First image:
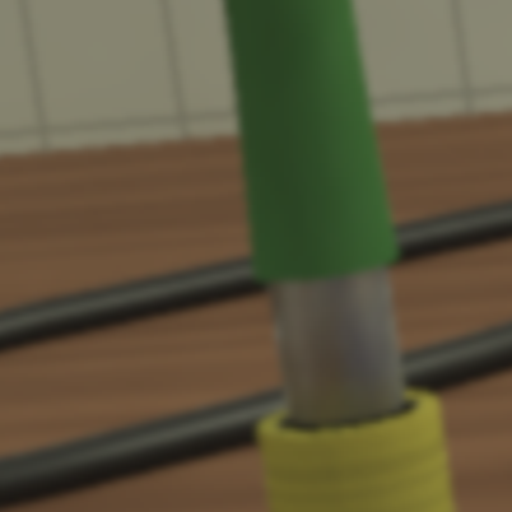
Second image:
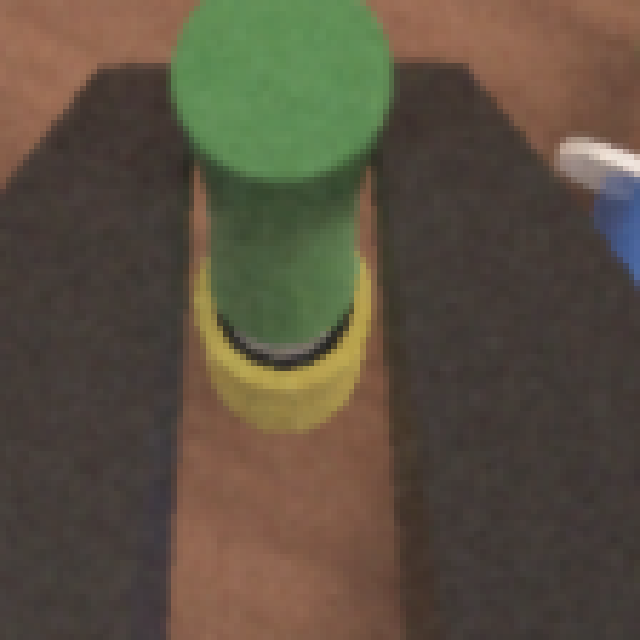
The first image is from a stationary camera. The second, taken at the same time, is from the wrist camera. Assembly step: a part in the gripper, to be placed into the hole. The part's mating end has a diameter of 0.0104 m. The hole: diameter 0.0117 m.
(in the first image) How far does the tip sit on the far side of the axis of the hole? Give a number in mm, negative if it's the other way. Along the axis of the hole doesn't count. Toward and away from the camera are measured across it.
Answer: -0.1
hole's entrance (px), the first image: (348, 413)
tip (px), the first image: (347, 412)
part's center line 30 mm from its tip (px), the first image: (298, 74)
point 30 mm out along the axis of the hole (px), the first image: (299, 75)
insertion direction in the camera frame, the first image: [0.12, 0.98, 0.16]
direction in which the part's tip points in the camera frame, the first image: [0.12, 0.98, 0.16]
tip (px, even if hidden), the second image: (283, 298)
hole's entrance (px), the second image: (283, 298)
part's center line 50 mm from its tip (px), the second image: (282, 154)
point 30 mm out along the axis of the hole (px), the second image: (283, 222)
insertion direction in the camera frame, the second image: [-0.01, 0.41, 0.91]
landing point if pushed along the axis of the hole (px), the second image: (283, 298)
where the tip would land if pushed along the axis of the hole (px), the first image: (347, 414)
